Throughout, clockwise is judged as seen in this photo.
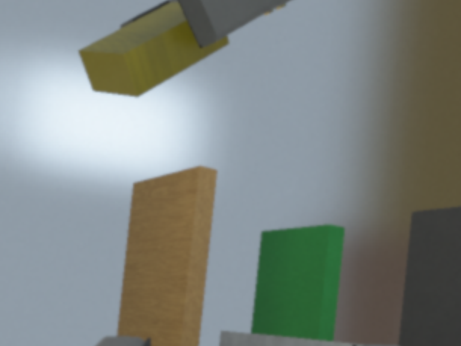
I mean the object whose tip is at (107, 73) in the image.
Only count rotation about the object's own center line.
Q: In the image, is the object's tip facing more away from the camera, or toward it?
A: toward
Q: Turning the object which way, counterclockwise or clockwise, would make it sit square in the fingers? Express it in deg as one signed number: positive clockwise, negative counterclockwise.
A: -17
